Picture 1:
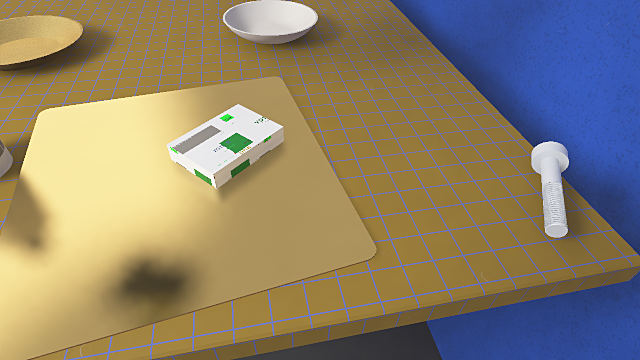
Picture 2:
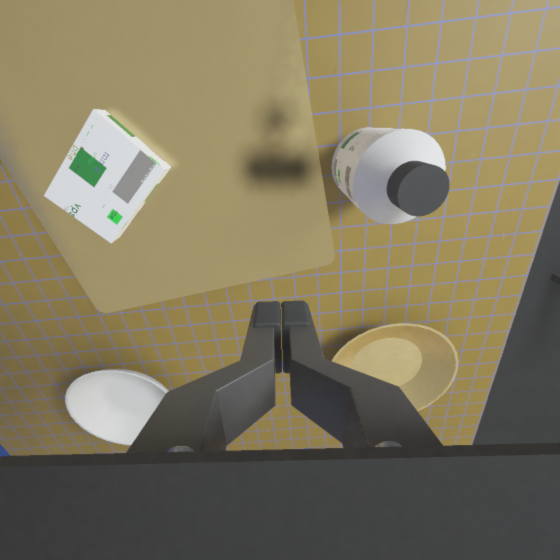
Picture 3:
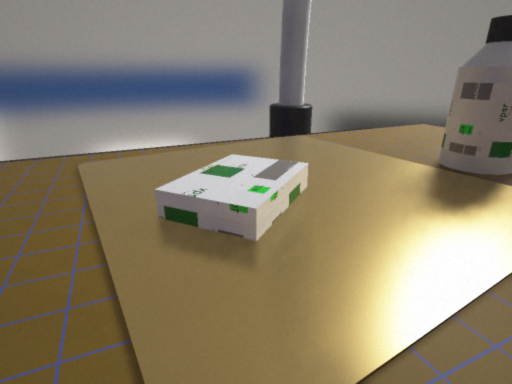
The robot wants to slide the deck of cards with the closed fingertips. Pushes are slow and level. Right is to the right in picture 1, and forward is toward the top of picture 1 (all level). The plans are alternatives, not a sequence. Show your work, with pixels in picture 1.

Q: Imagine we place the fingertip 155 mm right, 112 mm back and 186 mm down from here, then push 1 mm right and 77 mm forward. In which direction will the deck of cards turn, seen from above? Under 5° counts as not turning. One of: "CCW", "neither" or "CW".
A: Center of mass: [228, 142]
Path: [204, 224] to [223, 162]
The line of the push goes through the center of mass.
That leaves almost no lever to turn it.
Answer: neither

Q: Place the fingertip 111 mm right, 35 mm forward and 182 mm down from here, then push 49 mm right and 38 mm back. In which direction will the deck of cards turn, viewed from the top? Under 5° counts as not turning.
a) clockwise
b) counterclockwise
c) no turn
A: Center of mass: [228, 142]
Path: [193, 115] to [233, 137]
Looking along the push, its line passes 7 mm left of the center of mass.
Pushing on the left turns it clockwise.
Answer: a

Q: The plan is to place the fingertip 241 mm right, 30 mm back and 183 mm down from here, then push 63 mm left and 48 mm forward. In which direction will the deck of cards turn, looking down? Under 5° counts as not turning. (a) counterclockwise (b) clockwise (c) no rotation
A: Center of mass: [228, 142]
Path: [313, 157] to [253, 126]
Looking along the push, its line passes 35 mm right of the center of mass.
Pushing on the right turns it counterclockwise.
Answer: a

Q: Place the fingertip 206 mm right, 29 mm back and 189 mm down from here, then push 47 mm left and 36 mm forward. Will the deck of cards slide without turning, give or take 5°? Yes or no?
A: Center of mass: [228, 142]
Path: [277, 161] to [234, 137]
Looking along the push, its line passes 14 mm right of the center of mass.
Pushing on the right turns it counterclockwise.
Answer: No
